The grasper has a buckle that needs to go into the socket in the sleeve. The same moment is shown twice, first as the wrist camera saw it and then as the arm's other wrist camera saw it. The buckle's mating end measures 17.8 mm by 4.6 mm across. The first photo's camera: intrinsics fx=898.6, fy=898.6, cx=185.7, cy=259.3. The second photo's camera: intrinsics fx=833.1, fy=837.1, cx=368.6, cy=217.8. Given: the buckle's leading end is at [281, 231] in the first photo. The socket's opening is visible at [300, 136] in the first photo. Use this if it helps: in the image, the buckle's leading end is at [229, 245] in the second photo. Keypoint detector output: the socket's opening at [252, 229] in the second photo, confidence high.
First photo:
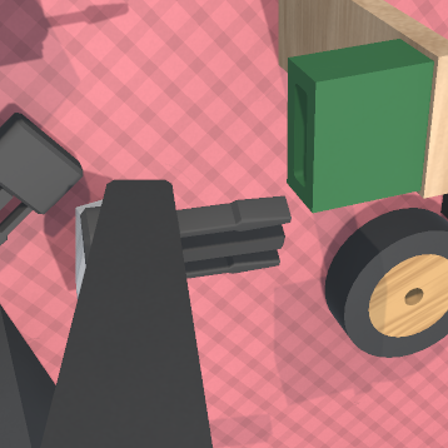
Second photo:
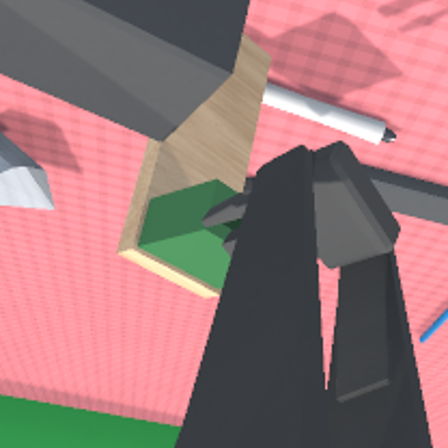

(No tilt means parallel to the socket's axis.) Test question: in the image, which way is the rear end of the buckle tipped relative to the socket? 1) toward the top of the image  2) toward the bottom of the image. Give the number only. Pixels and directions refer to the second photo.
1
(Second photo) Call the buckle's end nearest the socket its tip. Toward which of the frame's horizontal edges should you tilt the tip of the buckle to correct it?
Toward the top edge
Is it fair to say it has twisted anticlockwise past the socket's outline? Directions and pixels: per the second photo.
No
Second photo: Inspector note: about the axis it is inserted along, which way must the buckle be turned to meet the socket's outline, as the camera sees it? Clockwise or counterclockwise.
counterclockwise
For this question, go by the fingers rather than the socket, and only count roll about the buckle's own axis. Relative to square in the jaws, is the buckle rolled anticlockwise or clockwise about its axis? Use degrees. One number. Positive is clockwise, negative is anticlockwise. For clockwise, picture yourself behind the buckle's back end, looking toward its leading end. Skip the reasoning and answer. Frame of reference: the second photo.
15.0
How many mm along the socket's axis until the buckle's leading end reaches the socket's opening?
8 mm
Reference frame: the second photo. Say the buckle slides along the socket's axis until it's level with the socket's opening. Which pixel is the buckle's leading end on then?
[202, 251]
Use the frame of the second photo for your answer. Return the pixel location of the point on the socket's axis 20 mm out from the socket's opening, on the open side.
[322, 212]
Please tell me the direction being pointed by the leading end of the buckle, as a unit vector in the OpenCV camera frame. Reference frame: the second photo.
[-0.82, 0.28, 0.51]
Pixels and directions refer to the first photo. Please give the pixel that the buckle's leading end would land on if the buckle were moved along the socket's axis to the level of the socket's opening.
[323, 223]
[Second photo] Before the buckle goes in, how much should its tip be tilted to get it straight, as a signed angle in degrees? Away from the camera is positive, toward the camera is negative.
+4.2°
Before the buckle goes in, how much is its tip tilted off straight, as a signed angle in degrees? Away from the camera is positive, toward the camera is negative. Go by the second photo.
-4.2°
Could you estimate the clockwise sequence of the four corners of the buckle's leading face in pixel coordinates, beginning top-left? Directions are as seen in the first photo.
[285, 194], [291, 217], [279, 266], [273, 244]
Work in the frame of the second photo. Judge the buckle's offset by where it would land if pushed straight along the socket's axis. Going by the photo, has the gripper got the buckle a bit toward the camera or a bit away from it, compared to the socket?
A bit toward the camera, 16 mm.
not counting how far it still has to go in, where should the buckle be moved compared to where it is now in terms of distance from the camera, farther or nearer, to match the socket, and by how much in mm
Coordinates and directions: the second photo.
farther, 16 mm
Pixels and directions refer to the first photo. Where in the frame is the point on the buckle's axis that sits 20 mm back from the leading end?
[168, 247]
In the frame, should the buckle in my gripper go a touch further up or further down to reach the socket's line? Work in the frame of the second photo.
up
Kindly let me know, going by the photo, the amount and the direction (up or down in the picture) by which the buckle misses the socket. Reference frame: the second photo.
Down, 2 mm
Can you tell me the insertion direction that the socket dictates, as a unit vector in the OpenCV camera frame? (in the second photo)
[-0.80, 0.18, 0.57]
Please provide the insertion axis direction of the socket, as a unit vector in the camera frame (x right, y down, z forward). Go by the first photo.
[0.95, -0.21, 0.21]
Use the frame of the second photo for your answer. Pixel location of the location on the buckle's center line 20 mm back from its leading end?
[307, 217]
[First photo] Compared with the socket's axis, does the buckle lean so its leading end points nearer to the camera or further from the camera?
nearer
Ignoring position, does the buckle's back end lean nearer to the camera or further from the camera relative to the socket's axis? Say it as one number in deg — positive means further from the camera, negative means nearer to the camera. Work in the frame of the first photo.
5.2
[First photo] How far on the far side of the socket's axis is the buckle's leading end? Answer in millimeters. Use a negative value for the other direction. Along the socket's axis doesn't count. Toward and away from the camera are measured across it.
-3
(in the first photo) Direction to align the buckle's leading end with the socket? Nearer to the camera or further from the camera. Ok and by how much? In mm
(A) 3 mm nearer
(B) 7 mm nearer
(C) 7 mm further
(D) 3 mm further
D
